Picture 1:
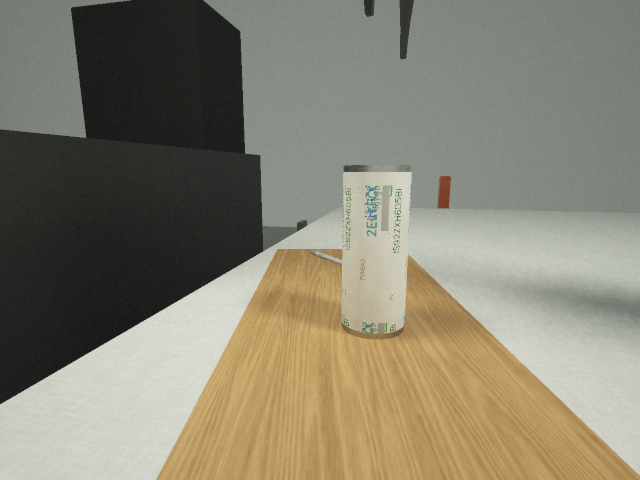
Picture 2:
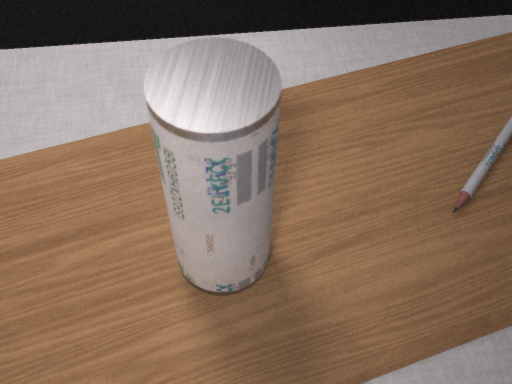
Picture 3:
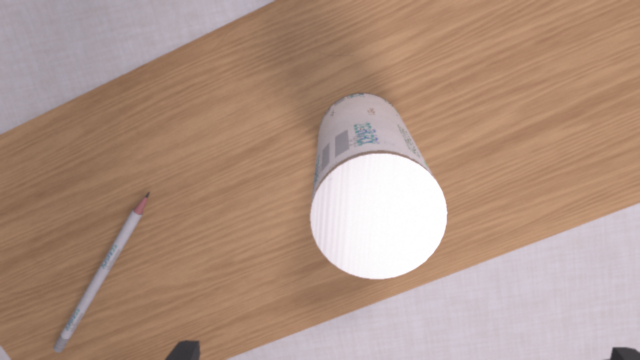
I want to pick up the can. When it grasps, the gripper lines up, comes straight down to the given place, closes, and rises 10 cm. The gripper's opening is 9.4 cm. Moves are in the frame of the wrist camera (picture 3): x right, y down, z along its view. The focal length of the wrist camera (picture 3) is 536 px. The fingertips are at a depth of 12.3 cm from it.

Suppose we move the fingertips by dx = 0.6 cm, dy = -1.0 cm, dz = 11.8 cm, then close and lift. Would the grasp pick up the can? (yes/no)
no
